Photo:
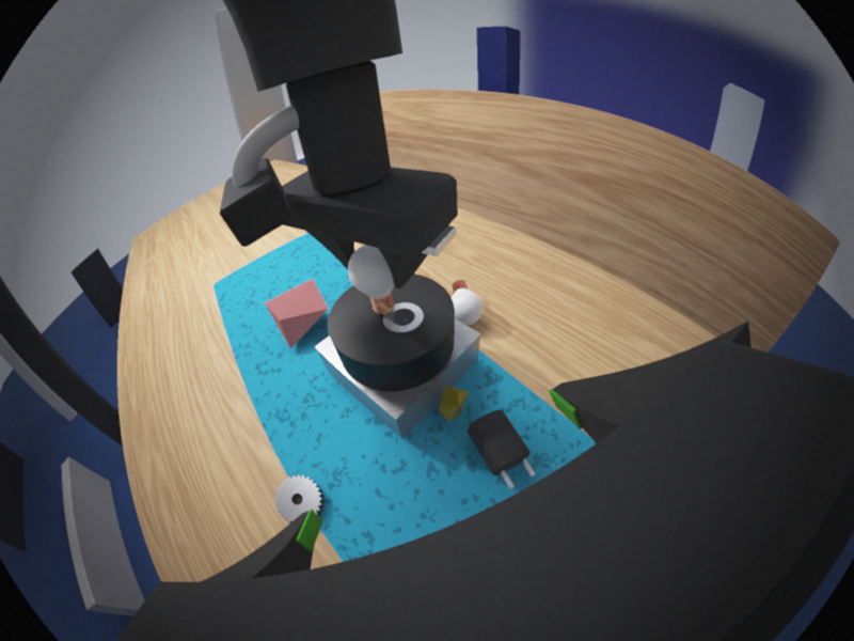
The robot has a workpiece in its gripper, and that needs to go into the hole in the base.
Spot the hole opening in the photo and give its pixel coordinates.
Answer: (403, 316)
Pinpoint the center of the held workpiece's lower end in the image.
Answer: (383, 306)
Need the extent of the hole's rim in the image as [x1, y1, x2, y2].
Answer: [391, 308, 415, 325]
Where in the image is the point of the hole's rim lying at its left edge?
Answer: (391, 319)
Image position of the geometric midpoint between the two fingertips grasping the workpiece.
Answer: (376, 278)
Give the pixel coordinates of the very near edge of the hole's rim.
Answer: (404, 325)
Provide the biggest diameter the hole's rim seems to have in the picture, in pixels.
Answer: 24 px
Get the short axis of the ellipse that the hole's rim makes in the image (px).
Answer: 17 px
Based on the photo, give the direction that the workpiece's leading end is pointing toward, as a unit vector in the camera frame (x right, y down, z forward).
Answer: [0.08, 0.66, 0.75]
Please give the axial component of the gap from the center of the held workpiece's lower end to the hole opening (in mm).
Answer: 1.8 mm
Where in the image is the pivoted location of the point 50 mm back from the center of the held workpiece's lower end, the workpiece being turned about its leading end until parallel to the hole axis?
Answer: (373, 253)
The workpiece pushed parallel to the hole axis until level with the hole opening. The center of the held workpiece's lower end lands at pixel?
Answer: (384, 308)
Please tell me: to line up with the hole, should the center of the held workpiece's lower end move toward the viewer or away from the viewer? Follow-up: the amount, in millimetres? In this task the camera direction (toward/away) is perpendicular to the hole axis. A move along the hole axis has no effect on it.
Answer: toward, 12.8 mm
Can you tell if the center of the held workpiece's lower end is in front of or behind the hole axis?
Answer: behind
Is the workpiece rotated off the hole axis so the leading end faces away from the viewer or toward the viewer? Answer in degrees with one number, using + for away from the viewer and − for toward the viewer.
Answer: 2
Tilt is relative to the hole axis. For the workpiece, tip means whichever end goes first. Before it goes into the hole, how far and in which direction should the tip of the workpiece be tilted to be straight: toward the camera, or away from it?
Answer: 2° toward the camera
